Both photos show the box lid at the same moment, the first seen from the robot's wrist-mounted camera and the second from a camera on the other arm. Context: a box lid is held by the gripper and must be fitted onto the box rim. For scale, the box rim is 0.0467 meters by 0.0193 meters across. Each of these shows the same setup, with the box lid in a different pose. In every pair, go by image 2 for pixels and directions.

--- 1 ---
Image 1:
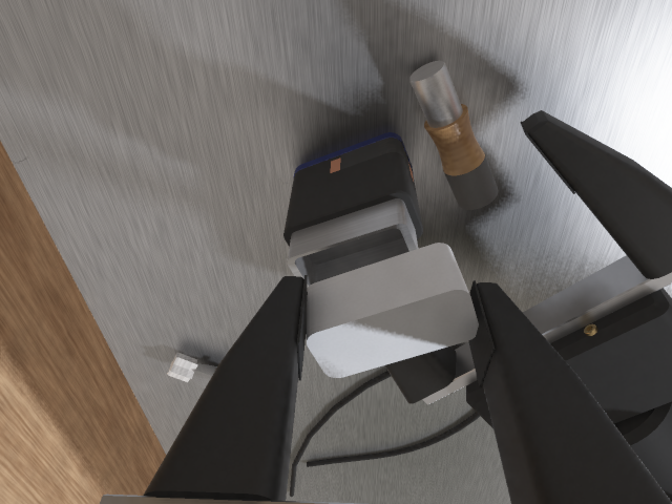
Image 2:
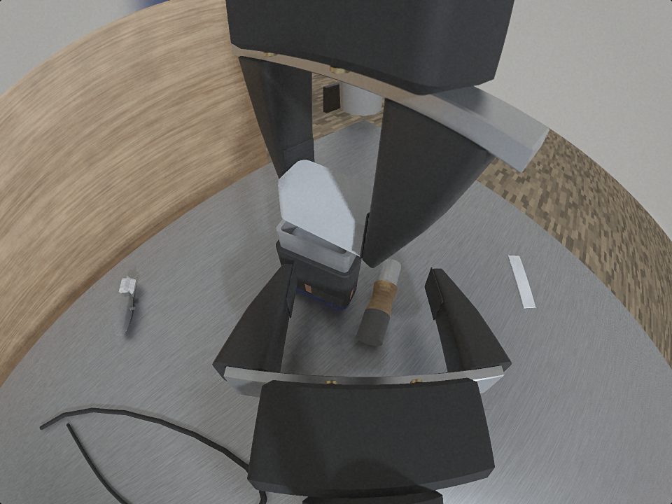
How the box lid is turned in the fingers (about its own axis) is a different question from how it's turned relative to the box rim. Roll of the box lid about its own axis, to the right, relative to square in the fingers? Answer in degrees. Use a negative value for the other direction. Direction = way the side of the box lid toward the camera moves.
22

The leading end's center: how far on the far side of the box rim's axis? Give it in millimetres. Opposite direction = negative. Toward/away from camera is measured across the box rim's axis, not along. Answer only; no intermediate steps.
-7.0

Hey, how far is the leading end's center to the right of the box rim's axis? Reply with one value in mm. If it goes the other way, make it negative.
7.7

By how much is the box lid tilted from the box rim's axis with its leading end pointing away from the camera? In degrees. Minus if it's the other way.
3

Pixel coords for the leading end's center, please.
(331, 221)

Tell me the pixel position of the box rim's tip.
(317, 231)

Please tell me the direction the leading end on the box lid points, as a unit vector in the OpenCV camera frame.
[-0.10, 0.53, 0.84]

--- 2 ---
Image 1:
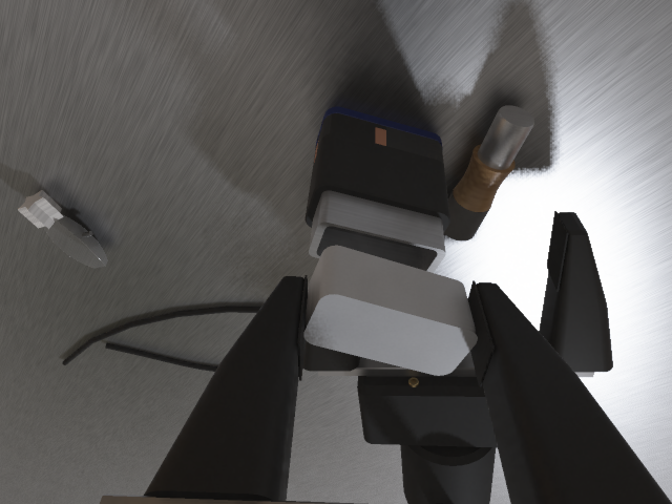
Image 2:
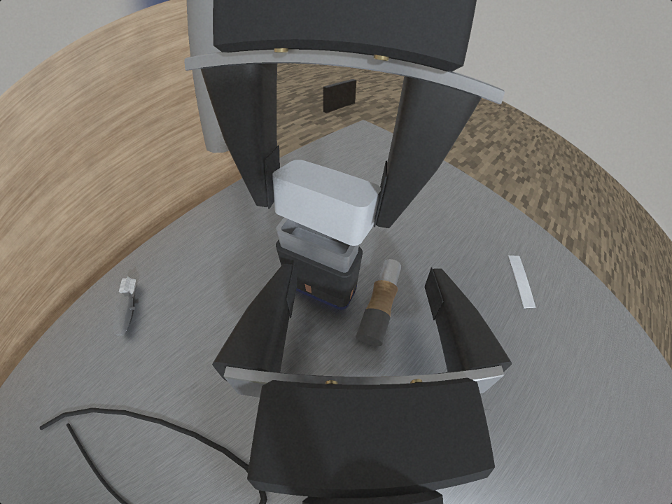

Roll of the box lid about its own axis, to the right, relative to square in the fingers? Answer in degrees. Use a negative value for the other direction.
-18

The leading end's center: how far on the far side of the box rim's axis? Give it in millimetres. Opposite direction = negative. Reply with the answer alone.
-2.0

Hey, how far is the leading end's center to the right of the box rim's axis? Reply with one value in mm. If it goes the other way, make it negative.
3.3

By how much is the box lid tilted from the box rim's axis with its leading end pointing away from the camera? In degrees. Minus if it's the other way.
-9

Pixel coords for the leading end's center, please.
(322, 217)

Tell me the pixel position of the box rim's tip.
(317, 231)

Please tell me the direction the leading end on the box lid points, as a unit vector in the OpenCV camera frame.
[-0.09, 0.70, 0.71]

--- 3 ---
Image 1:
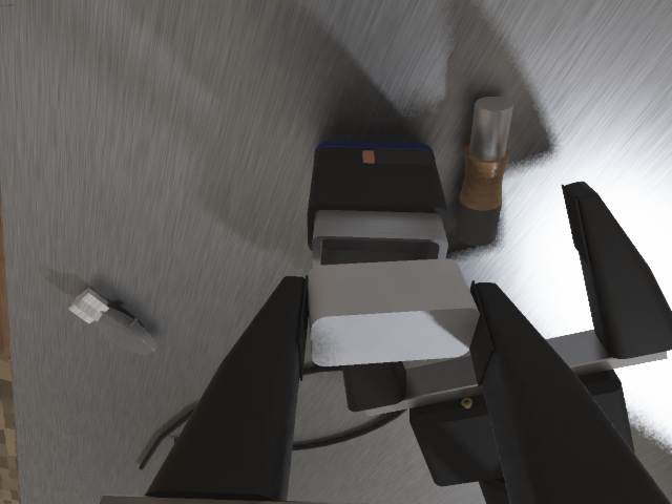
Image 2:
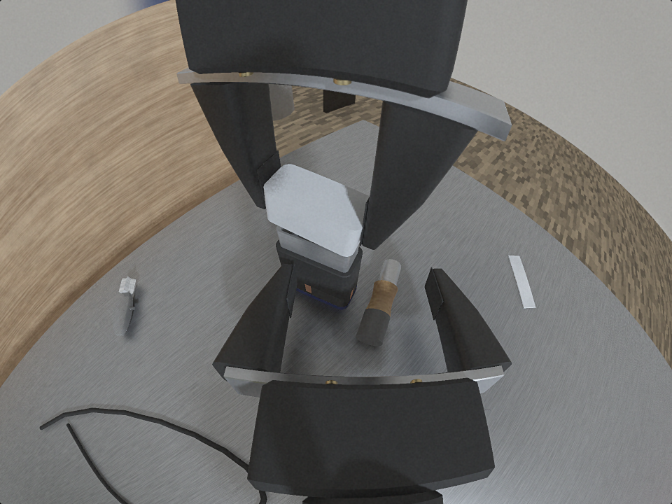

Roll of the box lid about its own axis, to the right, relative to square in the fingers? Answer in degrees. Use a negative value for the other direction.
0

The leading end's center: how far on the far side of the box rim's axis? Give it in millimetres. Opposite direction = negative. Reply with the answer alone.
-3.1

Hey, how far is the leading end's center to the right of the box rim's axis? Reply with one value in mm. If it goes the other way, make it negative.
-0.7

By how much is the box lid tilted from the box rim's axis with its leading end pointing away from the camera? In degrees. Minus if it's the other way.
4

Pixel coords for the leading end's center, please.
(315, 222)

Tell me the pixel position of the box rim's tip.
(317, 231)

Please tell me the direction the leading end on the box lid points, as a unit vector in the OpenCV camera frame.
[-0.13, 0.52, 0.85]

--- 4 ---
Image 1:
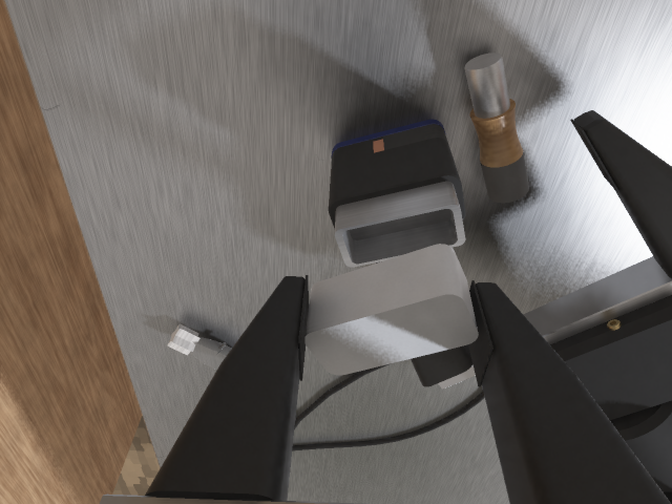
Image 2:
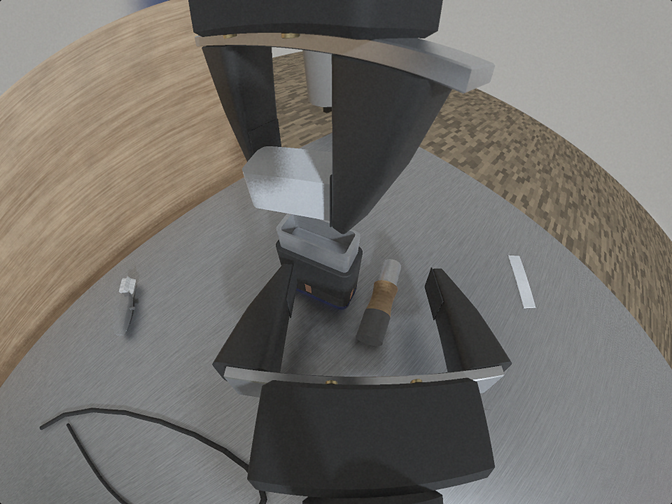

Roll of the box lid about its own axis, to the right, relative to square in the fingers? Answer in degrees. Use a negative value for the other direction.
27

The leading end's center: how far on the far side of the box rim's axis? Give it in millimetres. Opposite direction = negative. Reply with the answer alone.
2.2

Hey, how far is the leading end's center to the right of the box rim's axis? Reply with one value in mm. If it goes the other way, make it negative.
-6.0

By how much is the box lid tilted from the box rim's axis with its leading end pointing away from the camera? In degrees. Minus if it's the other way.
-1

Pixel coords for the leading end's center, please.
(303, 199)

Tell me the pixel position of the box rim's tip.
(317, 231)

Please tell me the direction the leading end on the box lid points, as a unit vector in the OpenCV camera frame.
[0.02, 0.58, 0.81]

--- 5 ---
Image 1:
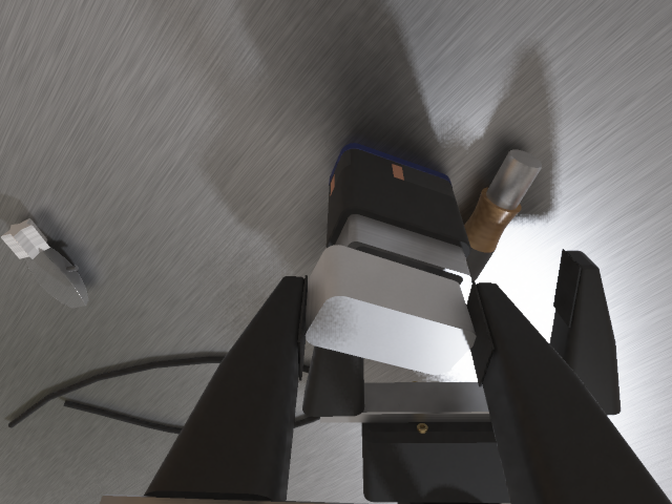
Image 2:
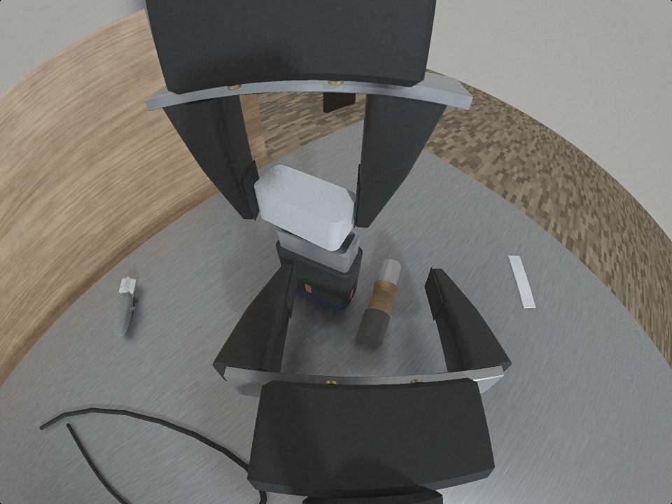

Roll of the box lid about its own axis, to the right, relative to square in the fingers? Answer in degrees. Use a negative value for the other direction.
-22

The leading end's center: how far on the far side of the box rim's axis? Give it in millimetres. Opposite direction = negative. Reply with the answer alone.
3.5

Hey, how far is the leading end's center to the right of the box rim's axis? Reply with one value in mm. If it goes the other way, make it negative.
-6.4

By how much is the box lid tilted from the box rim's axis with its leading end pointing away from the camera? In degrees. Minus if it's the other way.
2

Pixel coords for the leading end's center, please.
(305, 219)

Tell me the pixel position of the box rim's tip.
(317, 231)

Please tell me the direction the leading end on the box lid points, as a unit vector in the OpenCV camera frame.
[-0.06, 0.56, 0.83]
